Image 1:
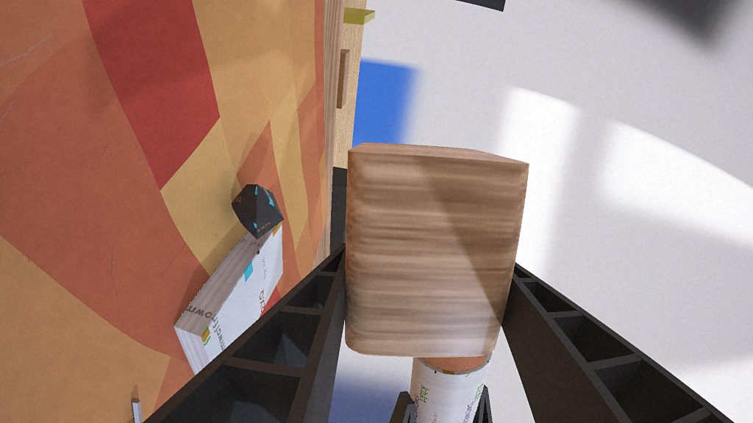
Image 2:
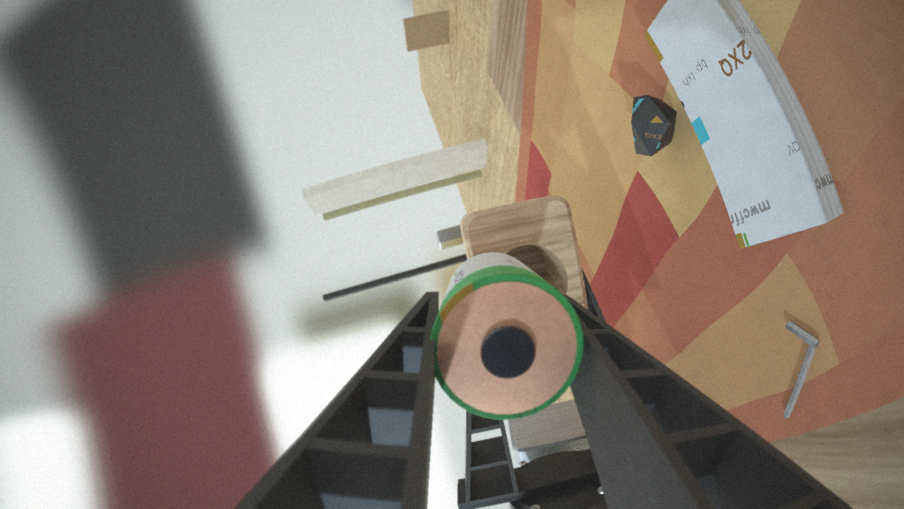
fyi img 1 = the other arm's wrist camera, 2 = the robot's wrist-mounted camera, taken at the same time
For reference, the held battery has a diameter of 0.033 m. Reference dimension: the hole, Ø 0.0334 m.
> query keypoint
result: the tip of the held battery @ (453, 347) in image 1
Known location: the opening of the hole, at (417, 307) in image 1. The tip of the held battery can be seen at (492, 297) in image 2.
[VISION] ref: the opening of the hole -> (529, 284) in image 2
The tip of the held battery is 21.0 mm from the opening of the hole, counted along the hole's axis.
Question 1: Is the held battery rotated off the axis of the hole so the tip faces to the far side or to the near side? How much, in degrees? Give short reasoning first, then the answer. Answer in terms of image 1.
Tip at (453, 347)
50 mm back along its center line: (439, 419)
If it were straight, that would be at (436, 422)
The difference has a component of 3.0 px to the far side
At about 1.43 px/mm, that's 3.0 / 1.43 = 2.1 mm
Its back end leans asin(2.1 / 50) = 2° that way, so its tip points to the near side
So: near side, 2°

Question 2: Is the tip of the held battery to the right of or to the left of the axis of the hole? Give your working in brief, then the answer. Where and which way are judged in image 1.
Tip at (453, 347), hole at (417, 307)
Gap along the axis ≈ 21.0 mm
Pushed straight in, it lands at (461, 304)
Its miss has a component of 42.8 px right
Scale that way ≈ 2.62 px/mm
Offset = 42.8 / 2.62 = 16.3 mm
So: right

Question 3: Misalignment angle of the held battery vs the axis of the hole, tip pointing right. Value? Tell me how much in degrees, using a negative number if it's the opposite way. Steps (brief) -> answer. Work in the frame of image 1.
Tip at (453, 347)
50 mm back along its center line: (439, 419)
If it were straight, that would be at (436, 422)
The difference has a component of 2.8 px right
At about 1.98 px/mm, that's 2.8 / 1.98 = 1.4 mm
Its back end leans asin(1.4 / 50) = 2° that way, so its tip points left
So: -2

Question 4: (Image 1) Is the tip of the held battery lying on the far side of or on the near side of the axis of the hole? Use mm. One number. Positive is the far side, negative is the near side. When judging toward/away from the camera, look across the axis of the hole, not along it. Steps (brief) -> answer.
Image 1: tip at (453, 347), hole at (417, 307)
Image 2: tip at (492, 297), hole at (529, 284)
Let g be the gap along the axis, d the offset away from image 1's camera, and s the offset to the right in image 1
s ≈ 16.3 mm
In image 1 it looks 15.3 mm out along the axis: 0.86 g - 0.5 d + 0.04 s = 15.3
In image 2 it looks -6.6 mm out along the axis: 0.26 g - 0.89 d - 0.36 s = -6.6
Solving: g = 21.1 mm, d = 7.0 mm
So: 7.0
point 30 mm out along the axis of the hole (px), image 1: (410, 367)
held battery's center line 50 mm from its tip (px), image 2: (503, 336)
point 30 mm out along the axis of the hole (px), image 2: (546, 300)
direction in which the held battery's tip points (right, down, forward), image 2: [0.05, -0.08, 1.00]
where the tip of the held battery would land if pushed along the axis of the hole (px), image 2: (487, 287)

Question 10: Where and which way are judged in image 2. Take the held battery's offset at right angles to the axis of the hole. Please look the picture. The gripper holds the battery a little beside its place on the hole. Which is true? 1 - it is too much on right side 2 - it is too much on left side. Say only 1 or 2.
2

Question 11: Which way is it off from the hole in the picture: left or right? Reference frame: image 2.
Left
